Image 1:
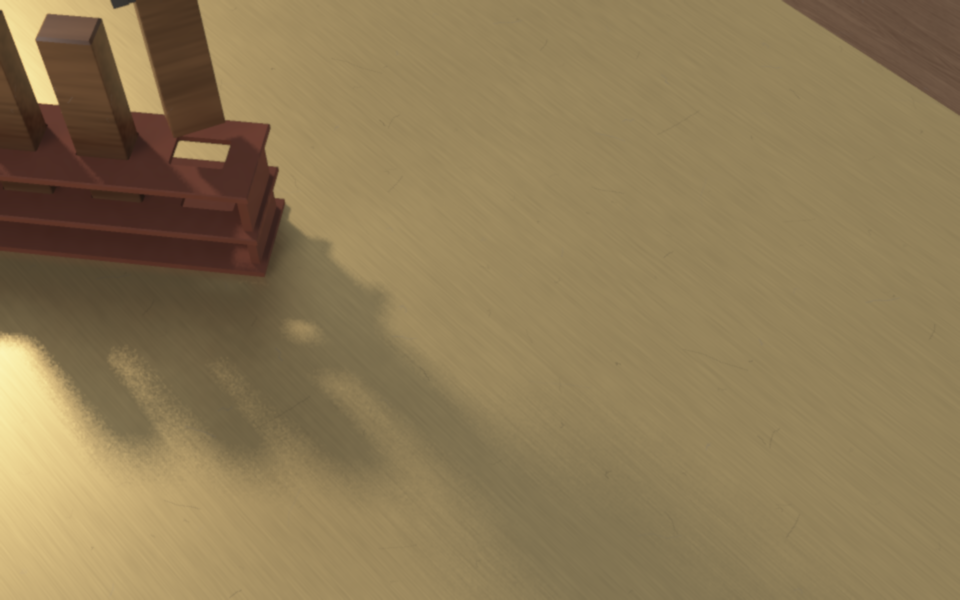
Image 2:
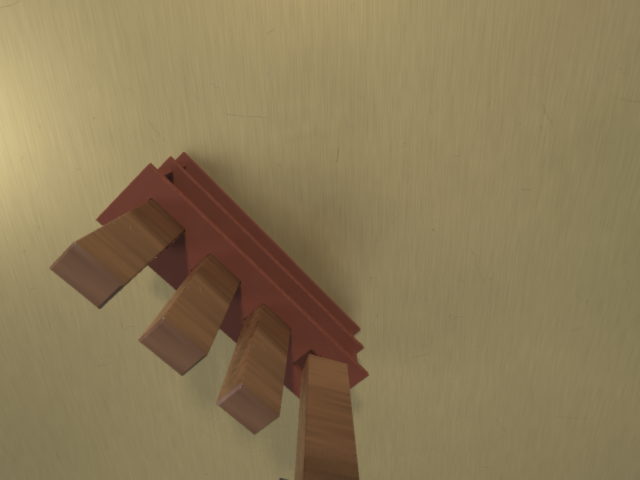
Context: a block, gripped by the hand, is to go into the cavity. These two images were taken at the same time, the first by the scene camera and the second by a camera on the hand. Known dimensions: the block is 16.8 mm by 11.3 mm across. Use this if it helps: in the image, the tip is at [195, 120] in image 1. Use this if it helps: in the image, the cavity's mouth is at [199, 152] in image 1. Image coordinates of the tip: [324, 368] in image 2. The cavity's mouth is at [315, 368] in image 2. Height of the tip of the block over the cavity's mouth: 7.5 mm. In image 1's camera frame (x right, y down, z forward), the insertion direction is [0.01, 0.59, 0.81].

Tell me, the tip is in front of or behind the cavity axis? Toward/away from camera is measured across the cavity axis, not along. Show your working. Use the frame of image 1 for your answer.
Image 1: tip at [195, 120], cavity at [199, 152]
Image 2: tip at [324, 368], cavity at [315, 368]
Let g be the gap along the axis, d the offset away from image 1's camera, and s the offset to the right in image 1
s ≈ 1.2 mm
In image 1 it looks 10.0 mm out along the axis: 0.69 g + 0.73 d = 10.0
In image 2 it looks 0.0 mm out along the axis: 0.61 g - 0.73 d + 0.3 s = 0.0
Solving: g = 7.4 mm, d = 6.7 mm
Answer: behind

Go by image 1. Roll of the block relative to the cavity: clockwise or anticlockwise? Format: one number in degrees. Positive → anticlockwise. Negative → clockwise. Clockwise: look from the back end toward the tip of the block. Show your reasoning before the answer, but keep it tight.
Across its tip, its midline runs from [171, 127] to [219, 112]
Matched to the cavity, that would run from [171, 117] to [219, 122]
So it's rolled about 30° anticlockwise
Answer: 30
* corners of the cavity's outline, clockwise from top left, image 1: [177, 135], [231, 140], [222, 169], [167, 164]
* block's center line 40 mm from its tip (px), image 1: [170, 24]
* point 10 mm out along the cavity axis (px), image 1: [194, 130]
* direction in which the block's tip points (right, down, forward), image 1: [0.01, 0.59, 0.81]
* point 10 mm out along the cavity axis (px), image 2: [315, 383]
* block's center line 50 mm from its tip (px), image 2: [326, 477]
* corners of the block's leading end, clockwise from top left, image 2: [310, 354], [345, 363], [337, 382], [303, 373]
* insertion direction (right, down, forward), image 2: [0.00, -0.33, 0.94]
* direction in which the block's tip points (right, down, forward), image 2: [0.00, -0.33, 0.94]
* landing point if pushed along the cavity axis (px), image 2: [324, 357]
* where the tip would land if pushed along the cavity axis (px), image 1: [199, 136]

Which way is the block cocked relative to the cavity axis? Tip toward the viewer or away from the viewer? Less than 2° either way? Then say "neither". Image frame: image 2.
neither
